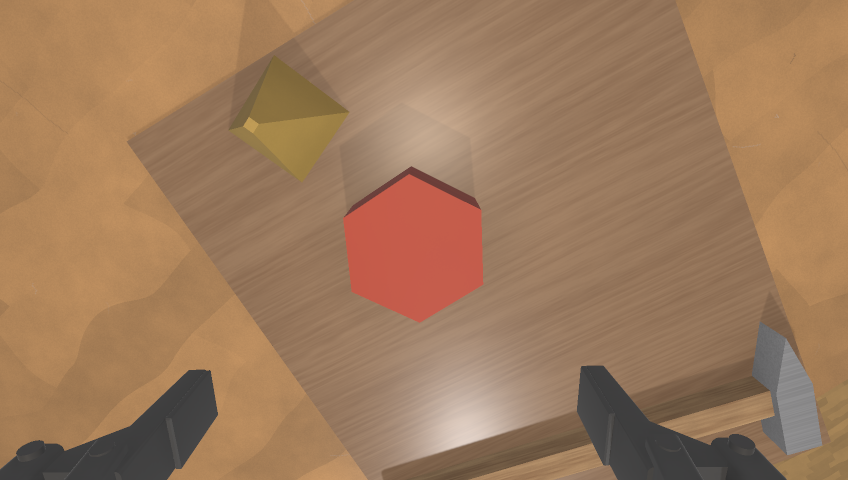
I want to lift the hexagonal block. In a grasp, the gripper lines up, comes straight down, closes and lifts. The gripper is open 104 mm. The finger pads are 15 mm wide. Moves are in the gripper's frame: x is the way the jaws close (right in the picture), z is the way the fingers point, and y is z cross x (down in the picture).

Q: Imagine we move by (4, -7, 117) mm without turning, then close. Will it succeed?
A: Yes.
